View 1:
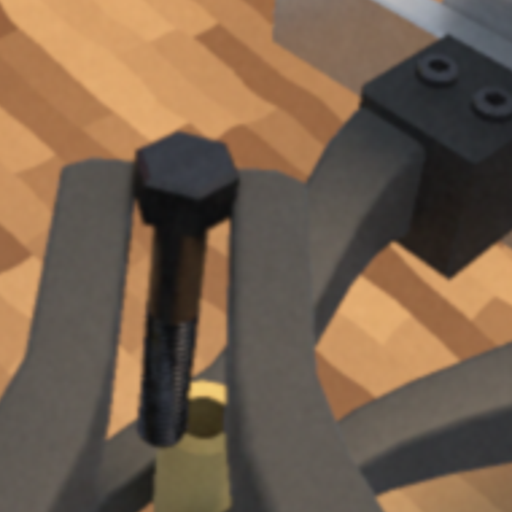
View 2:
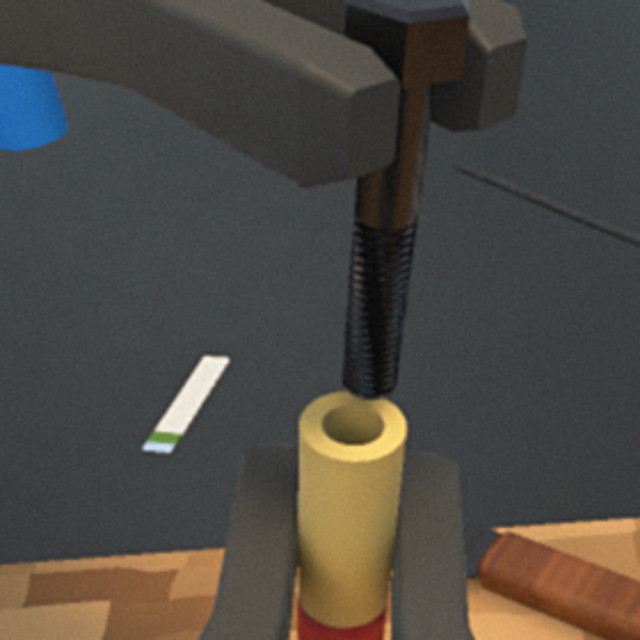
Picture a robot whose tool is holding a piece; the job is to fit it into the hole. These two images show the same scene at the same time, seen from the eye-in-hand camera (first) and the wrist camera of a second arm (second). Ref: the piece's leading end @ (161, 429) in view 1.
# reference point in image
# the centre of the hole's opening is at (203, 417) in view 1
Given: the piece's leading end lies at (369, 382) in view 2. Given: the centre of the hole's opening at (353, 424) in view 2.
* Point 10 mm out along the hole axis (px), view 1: (212, 334)
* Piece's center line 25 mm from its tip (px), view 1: (185, 181)
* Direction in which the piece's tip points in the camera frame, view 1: [-0.11, 0.79, 0.60]
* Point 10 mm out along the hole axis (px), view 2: (360, 300)
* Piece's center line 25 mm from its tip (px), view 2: (405, 24)
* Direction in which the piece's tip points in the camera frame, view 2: [-0.09, 0.73, 0.68]
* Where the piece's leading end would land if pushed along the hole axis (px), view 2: (368, 390)
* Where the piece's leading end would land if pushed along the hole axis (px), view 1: (161, 435)

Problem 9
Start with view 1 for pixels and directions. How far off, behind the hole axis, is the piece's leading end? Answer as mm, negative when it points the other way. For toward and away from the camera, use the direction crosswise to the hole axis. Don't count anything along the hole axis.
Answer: -2

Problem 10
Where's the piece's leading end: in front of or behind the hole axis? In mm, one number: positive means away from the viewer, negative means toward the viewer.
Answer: -2

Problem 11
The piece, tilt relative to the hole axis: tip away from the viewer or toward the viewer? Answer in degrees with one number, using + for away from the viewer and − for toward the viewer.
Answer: -3

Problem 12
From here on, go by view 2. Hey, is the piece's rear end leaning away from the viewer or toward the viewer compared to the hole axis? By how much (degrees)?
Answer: Toward, 3 degrees
